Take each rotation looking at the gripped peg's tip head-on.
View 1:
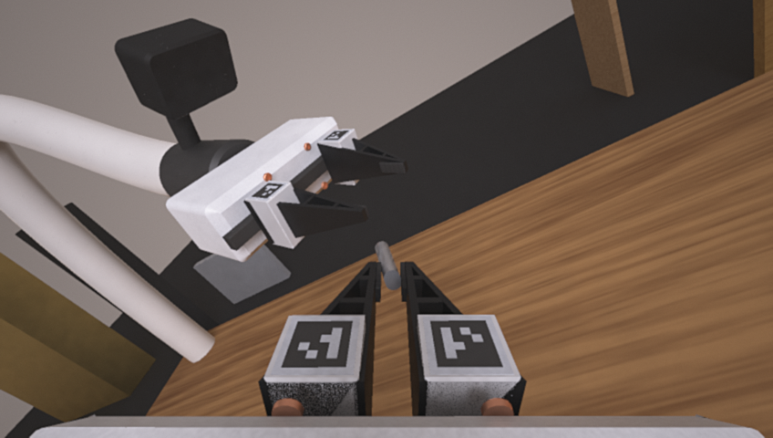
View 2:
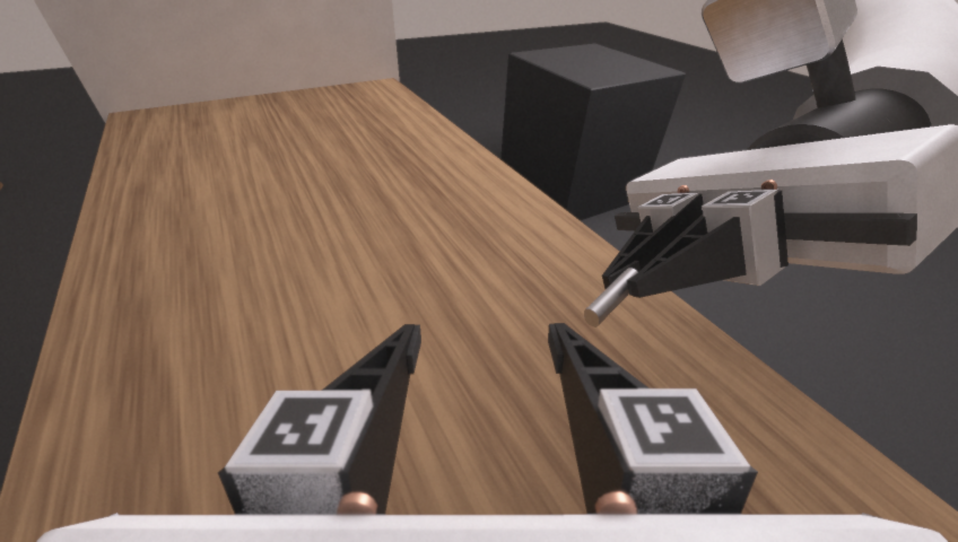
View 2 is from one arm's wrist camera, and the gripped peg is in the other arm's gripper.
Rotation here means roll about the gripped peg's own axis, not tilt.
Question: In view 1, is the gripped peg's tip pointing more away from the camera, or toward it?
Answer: Away
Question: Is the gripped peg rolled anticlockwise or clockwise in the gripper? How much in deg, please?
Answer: Clockwise, 18°
